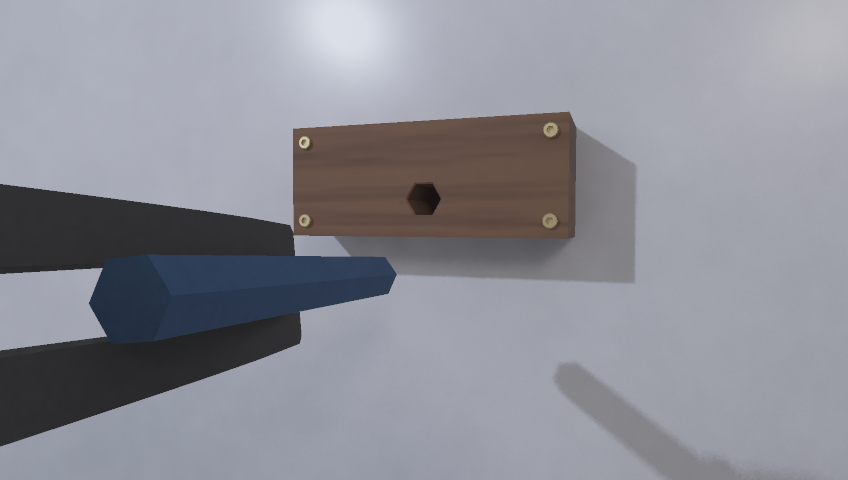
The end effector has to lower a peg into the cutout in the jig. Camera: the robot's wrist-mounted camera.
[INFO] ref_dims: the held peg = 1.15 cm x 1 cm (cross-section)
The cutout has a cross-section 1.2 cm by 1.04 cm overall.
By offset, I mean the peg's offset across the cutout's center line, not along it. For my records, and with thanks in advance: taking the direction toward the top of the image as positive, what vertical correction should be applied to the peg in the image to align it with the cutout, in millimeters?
+22.5 mm
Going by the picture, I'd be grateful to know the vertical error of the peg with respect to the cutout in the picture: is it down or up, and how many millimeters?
Down, 22.5 mm
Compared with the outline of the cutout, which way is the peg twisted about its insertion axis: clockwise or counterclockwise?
It's twisted counterclockwise.
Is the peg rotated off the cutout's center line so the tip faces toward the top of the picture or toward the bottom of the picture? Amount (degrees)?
3° down
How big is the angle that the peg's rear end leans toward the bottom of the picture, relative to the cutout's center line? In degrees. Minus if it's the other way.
-3
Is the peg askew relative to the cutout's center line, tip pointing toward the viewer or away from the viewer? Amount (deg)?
5° away
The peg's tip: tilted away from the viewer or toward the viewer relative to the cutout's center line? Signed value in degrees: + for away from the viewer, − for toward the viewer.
5
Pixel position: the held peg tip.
(376, 276)
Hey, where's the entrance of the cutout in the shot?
(423, 199)
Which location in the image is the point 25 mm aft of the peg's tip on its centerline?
(340, 279)
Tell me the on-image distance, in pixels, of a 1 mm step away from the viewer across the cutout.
2.8
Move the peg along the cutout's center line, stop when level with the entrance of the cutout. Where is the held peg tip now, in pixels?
(425, 266)
